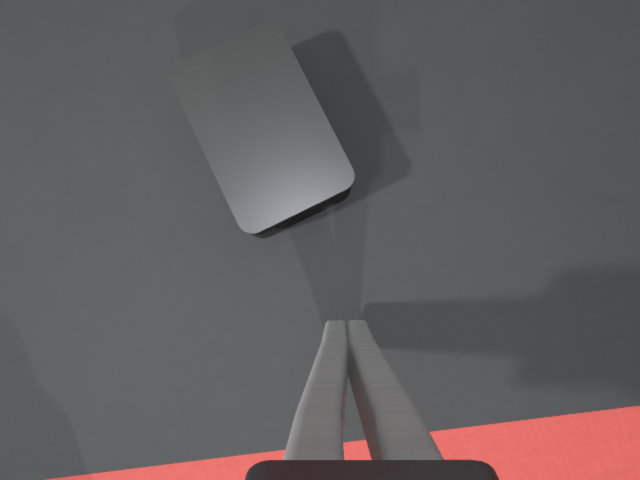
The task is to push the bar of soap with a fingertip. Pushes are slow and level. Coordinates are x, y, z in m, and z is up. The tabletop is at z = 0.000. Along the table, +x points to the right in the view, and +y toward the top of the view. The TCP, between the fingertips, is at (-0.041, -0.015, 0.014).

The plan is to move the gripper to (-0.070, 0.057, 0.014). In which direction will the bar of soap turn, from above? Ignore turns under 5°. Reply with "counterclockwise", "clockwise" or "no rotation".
no rotation

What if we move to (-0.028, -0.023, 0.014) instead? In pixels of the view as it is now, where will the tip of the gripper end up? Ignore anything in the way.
(372, 356)

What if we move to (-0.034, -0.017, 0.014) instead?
(362, 344)
